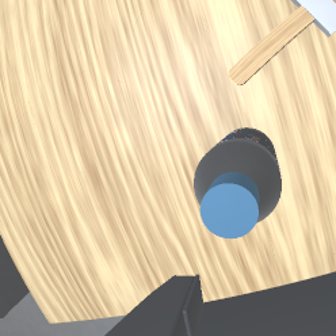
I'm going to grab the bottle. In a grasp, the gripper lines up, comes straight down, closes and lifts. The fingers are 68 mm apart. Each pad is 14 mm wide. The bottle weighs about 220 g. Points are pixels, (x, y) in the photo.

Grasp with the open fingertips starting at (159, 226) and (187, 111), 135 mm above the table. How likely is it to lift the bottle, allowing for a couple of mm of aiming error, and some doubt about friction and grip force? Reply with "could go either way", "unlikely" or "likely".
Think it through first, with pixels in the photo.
Way in: clear.
Between the pads: nothing. They close 15 mm to the side of it.
Answer: unlikely
